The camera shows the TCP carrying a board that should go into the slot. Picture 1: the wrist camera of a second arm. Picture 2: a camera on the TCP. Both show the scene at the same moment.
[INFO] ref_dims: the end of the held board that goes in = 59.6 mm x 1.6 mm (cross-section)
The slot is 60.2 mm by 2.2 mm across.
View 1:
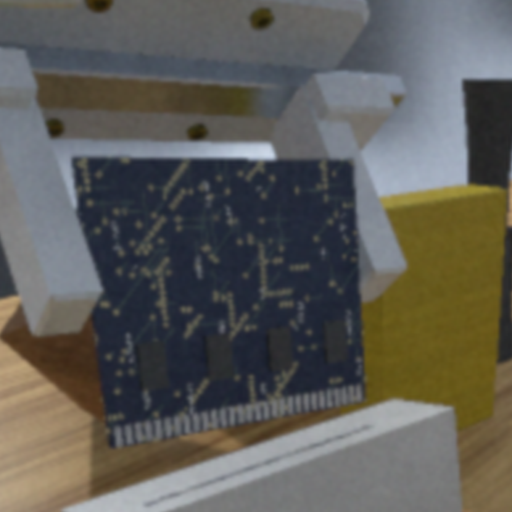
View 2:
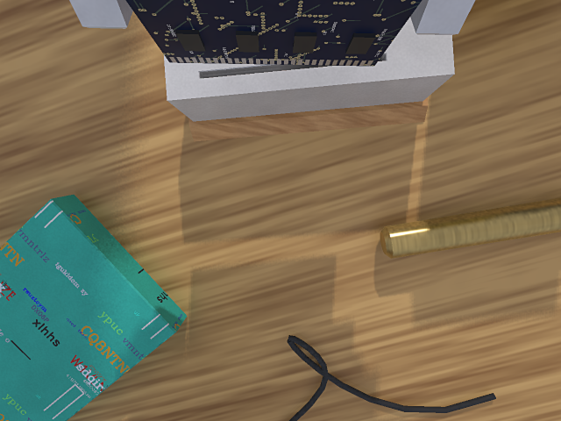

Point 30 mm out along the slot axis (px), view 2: x=287, y=12

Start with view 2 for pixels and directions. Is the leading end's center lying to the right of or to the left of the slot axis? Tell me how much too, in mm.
5.4 mm left

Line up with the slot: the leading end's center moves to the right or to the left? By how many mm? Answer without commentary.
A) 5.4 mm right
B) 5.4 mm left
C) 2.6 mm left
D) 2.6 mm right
A

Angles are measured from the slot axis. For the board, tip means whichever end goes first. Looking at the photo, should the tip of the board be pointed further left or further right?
It should be pointed further right.

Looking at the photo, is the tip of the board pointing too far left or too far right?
It's pointing too far left.
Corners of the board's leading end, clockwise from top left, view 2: x=173, y=57, x=371, y=61, x=371, y=66, x=173, y=63
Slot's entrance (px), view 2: x=291, y=66
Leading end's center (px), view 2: x=272, y=62
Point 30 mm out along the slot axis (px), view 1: x=248, y=321
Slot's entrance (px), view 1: x=269, y=461
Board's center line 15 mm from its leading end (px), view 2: x=273, y=35

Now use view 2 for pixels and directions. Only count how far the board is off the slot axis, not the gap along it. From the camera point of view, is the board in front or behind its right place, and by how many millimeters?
In front, 2.3 mm

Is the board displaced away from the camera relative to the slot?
No
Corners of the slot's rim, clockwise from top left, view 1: x=144, y=503, x=367, y=425, x=373, y=426, x=150, y=505
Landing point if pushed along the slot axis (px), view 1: x=256, y=470
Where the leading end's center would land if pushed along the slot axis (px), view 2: x=275, y=75
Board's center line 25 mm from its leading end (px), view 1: x=238, y=298

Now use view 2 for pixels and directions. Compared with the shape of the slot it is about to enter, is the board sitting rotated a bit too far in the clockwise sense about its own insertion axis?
Yes

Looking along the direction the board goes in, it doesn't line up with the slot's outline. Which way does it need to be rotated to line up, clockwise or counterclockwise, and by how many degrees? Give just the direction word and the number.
counterclockwise 5
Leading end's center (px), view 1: x=249, y=422

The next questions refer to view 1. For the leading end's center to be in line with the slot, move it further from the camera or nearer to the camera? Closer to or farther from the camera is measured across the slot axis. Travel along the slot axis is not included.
Further

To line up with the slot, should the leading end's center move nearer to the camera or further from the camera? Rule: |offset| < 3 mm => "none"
Further

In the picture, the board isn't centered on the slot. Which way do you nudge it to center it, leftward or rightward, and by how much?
Rightward, 3.0 mm

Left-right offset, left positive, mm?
3.0 mm
